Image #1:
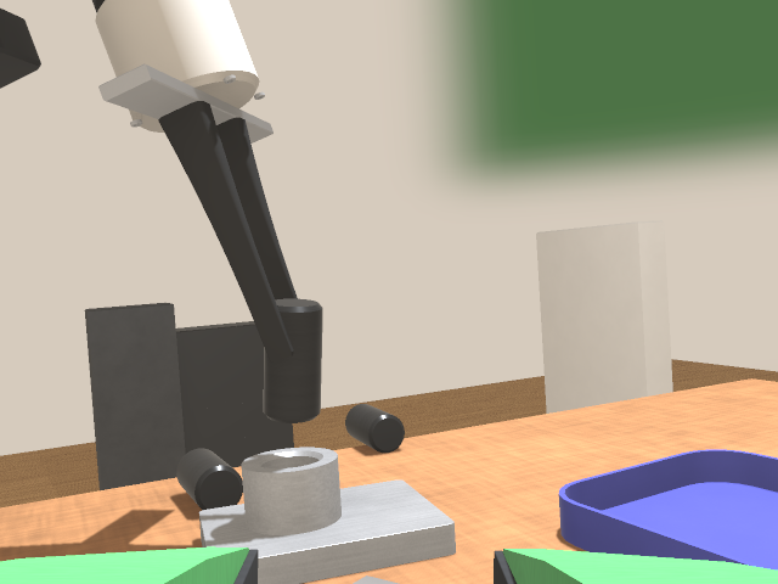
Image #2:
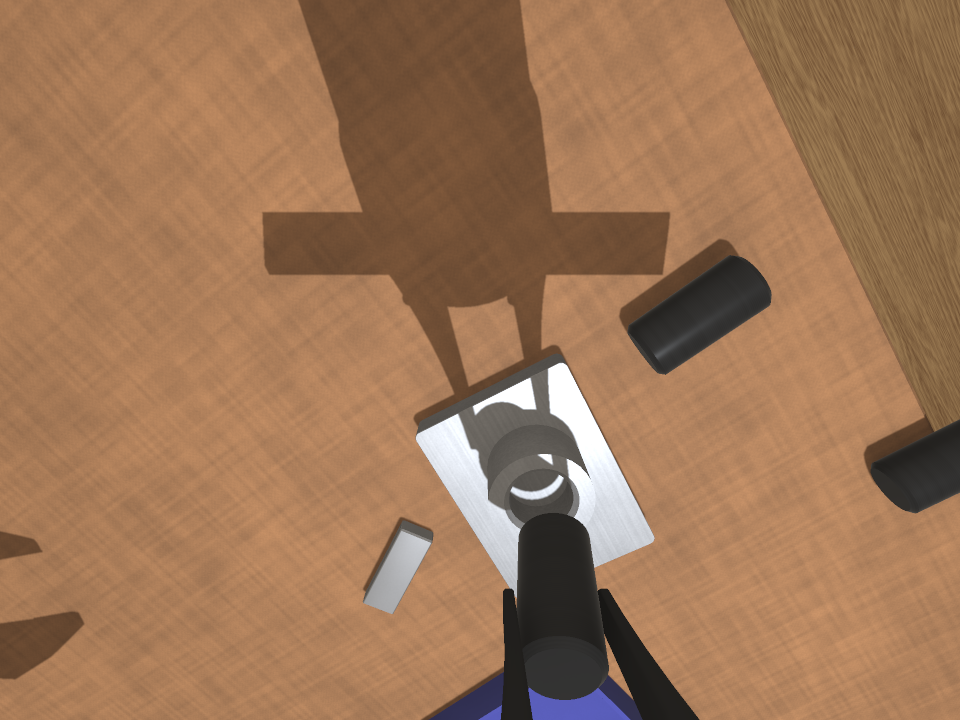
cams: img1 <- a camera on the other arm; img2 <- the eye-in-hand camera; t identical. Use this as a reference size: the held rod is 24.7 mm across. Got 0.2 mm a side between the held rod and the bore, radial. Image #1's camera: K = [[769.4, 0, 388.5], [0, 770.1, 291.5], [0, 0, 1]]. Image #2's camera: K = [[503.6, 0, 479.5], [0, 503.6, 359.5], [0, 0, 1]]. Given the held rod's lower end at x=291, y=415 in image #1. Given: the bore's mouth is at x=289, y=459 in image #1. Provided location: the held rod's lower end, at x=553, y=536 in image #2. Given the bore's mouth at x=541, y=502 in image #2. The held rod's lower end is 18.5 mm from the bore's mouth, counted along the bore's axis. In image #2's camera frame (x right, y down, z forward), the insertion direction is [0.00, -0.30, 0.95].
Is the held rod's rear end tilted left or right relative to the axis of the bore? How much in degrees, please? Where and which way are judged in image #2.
left, 6°
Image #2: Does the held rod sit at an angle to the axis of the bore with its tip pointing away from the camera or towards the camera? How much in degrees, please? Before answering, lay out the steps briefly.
Tip at x=553, y=536
30 mm back along its center line: x=558, y=610
If it were straight, that would be at x=567, y=601
The difference has a component of 8.1 px away from the camera
At about 2.71 px/mm, that's 8.1 / 2.71 = 3.0 mm
Its rear end leans asin(3.0 / 30) = 6° that way, so its tip points towards the camera
So: towards, 6°
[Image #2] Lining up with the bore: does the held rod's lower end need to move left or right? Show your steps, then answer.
Tip at x=553, y=536, bore at x=541, y=502
Gap along the axis ≈ 18.5 mm
Pushed straight in, it lands at x=546, y=506
Its miss has a component of 4.2 px right
Scale that way ≈ 2.59 px/mm
Offset = 4.2 / 2.59 = 1.6 mm
So: left
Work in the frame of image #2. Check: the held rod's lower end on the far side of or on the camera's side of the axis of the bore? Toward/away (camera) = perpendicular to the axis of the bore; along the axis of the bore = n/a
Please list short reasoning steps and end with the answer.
Image #2: tip at x=553, y=536, bore at x=541, y=502
Image #1: tip at x=291, y=415, bore at x=289, y=459
Let g be the gap along the axis, d the offset away from image #2's camera, and s the offset to the right in image #2
s ≈ 1.6 mm
In image #2 it looks 12.1 mm out along the axis: 0.56 g + 0.83 d - 0.01 s = 12.1
In image #1 it looks 18.3 mm out along the axis: 0.97 g - 0.03 d + 0.24 s = 18.3
Solving: g = 18.5 mm, d = 2.1 mm
So: far side
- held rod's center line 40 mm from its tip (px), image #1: x=293, y=325
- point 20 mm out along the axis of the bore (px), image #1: x=286, y=413
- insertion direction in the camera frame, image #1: [0.07, 1.00, 0.04]
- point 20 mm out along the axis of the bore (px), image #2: x=548, y=535
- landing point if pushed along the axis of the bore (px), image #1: x=295, y=457
